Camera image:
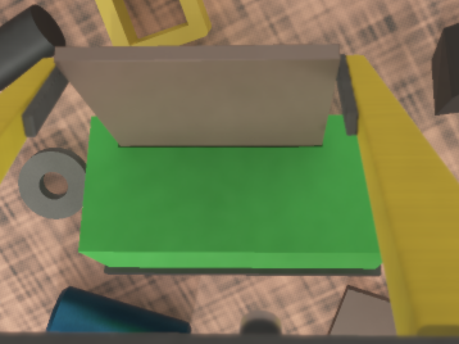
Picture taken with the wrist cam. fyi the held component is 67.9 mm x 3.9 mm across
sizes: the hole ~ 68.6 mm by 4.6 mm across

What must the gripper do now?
It's lined up and straight, so push it straight in.
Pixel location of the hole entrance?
(220, 139)
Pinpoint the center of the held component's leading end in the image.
(220, 140)
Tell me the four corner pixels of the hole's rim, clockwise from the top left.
(120, 133), (321, 132), (322, 146), (119, 146)
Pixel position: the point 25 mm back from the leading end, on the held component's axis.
(214, 117)
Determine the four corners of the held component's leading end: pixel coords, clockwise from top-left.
(121, 135), (321, 134), (321, 145), (120, 146)
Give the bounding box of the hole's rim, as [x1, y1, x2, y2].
[119, 132, 322, 146]
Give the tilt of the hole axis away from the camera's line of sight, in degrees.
17 deg
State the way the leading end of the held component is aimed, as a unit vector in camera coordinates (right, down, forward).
[0.05, 0.37, 0.93]
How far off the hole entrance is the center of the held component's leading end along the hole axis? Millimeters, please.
0 mm
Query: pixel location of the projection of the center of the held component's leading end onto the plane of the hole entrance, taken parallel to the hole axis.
(220, 140)
